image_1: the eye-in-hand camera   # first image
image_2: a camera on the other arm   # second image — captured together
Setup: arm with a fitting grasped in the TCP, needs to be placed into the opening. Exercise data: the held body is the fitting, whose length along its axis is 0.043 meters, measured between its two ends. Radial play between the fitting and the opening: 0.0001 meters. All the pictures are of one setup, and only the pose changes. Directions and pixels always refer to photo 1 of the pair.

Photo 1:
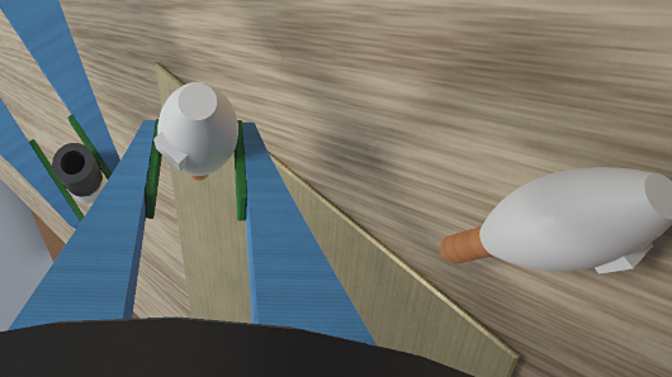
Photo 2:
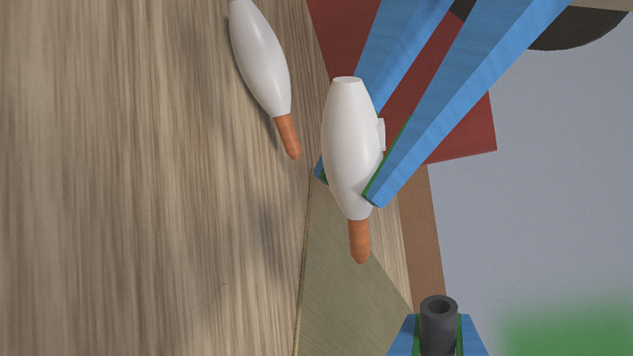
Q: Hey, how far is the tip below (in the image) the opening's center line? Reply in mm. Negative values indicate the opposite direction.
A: +1.7
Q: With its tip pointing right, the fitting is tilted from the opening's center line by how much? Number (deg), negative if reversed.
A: +1.2

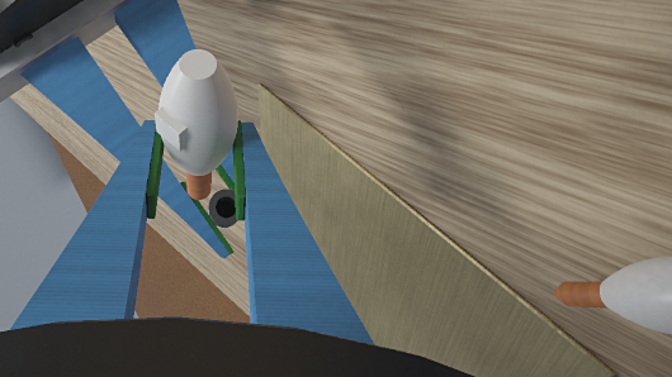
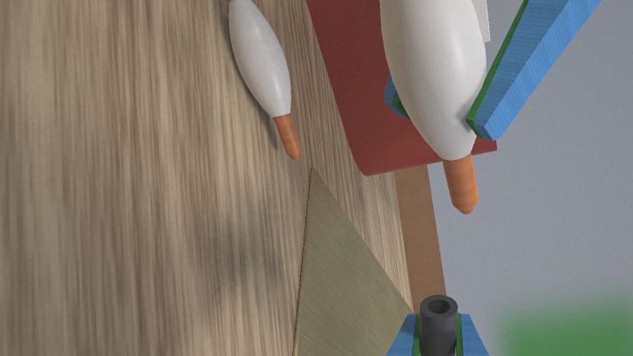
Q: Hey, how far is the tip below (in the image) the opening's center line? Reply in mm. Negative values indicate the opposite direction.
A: -0.8

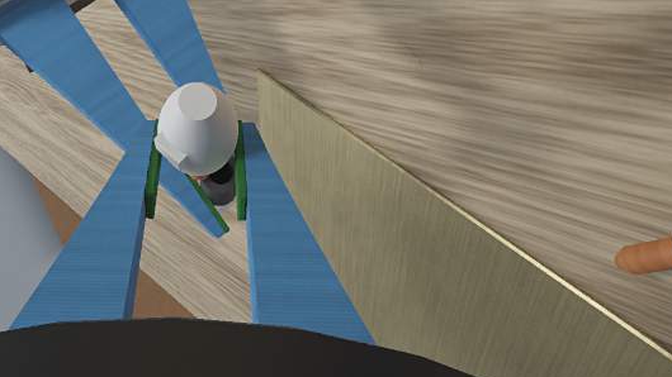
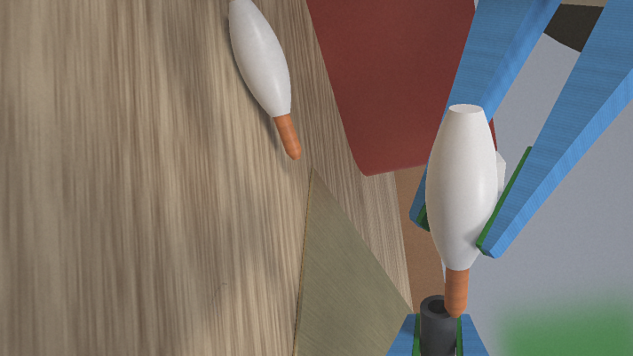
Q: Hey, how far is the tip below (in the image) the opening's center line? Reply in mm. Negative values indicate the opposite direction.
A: -0.2
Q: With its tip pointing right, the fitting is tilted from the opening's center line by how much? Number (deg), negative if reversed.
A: 0.0
